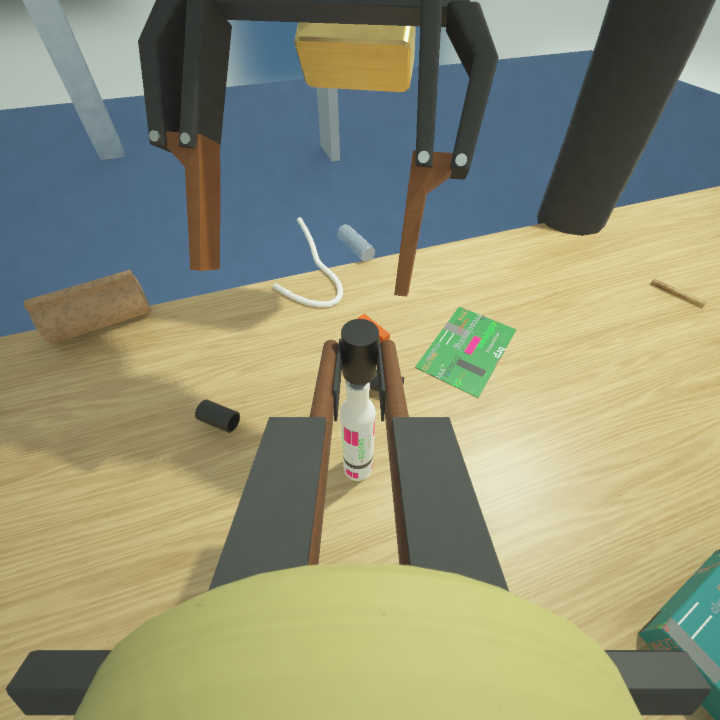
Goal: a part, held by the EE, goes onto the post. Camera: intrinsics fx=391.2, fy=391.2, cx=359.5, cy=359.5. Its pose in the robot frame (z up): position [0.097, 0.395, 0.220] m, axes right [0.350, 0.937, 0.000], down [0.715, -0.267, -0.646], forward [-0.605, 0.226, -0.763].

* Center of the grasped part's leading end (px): [358, 371]
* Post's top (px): [357, 381]
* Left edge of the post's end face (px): [345, 381]
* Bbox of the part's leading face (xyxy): [342, 359, 375, 385]
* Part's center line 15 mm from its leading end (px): [359, 350]
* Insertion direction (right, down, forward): [0.00, 0.65, 0.76]
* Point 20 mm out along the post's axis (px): [357, 353]
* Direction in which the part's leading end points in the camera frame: [-0.02, 0.65, 0.76]
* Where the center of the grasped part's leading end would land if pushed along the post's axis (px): [359, 383]
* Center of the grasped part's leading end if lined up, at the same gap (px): [357, 369]
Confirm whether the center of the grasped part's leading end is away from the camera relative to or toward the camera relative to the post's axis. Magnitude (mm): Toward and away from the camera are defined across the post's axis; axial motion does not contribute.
1.3 mm toward
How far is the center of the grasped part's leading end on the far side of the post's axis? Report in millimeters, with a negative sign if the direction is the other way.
-1.3
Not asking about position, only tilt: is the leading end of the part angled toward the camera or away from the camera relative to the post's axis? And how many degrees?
0 deg
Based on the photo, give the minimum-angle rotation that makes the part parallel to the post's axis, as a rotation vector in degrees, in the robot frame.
[1, 0, 0]
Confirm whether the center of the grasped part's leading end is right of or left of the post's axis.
Right
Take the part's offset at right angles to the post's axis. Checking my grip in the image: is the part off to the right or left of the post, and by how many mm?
Right, 0.8 mm
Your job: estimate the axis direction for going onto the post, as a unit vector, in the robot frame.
[0.00, 0.00, -1.00]
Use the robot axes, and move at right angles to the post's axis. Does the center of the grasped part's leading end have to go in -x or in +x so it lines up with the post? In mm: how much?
1.5 mm -x
